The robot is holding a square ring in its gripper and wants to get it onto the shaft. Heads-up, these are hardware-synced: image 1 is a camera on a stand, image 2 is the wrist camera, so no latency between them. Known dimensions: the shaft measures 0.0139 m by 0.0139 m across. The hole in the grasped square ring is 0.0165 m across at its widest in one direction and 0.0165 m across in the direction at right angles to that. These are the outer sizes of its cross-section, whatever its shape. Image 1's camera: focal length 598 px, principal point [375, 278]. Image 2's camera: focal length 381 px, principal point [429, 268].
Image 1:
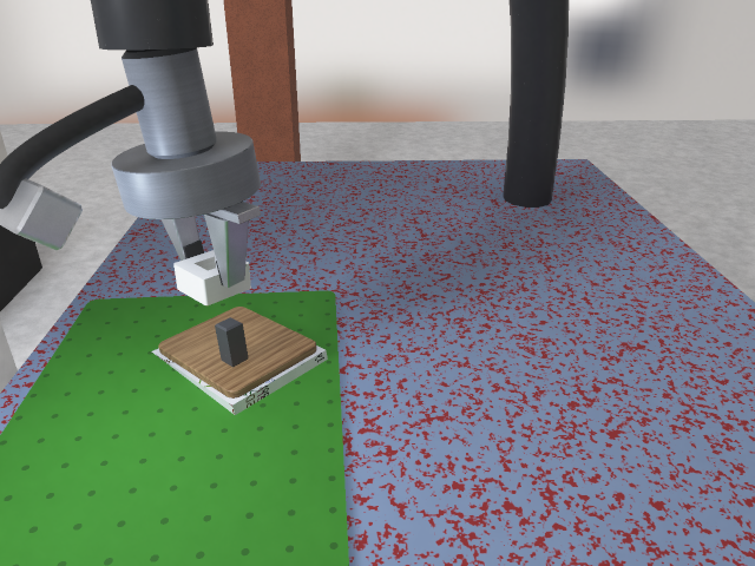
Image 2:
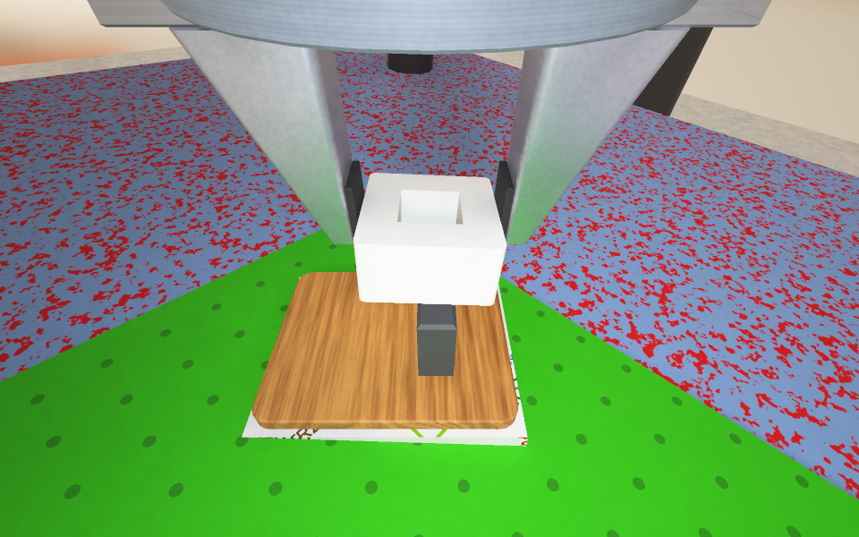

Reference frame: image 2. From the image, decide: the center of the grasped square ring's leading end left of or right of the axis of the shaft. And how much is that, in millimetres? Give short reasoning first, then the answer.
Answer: Leading end at [427, 261], shaft at [436, 311]
Gap along the axis ≈ 27.5 mm
Pushed straight on, it lands at [427, 320]
Its miss has a component of 8.9 px left
Scale that way ≈ 2.84 px/mm
Offset = 8.9 / 2.84 = 3.1 mm
So: 3.1 mm left

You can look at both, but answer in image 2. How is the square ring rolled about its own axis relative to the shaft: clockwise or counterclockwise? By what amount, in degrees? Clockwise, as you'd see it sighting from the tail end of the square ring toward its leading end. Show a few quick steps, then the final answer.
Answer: Across its leading end, its midline runs from [366, 259] to [487, 263]
Matched to the shaft, that would run from [366, 259] to [487, 263]
So it's rolled about 0°
So: 0°

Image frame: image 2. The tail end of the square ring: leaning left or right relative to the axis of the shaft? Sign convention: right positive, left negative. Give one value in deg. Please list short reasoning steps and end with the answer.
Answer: Leading end at [427, 261]
10 mm back along its center line: [428, 233]
If it were straight, that would be at [427, 234]
The difference has a component of 1.6 px right
At about 3.55 px/mm, that's 1.6 / 3.55 = 0.5 mm
Its tail end leans asin(0.5 / 10) = 3° that way, so its leading end points left
So: 3

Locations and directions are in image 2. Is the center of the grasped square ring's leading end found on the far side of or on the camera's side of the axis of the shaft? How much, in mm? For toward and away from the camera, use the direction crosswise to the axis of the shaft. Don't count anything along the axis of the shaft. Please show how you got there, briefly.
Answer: Image 2: leading end at [427, 261], shaft at [436, 311]
Image 1: leading end at [214, 288], shaft at [228, 322]
Let g be the gap along the axis, d the offset away from image 2's camera, and s the offset to the right in image 2
s ≈ -3.1 mm
In image 2 it looks 14.9 mm out along the axis: 0.66 g + 0.76 d + 0.01 s = 14.9
In image 1 it looks -5.1 mm across the axis (right is positive): 0.87 d + 0.5 s = -5.1
Solving: g = 27.3 mm, d = -4.1 mm
So: 4.1 mm to the camera's side
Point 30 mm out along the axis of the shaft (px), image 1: [221, 284]
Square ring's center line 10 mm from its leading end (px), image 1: [212, 275]
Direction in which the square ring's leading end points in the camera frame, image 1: [-0.01, 0.90, 0.44]
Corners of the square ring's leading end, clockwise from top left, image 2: [373, 225], [480, 229], [495, 306], [358, 302]
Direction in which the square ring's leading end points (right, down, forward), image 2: [-0.05, 0.76, 0.64]
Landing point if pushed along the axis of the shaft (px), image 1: [220, 323]
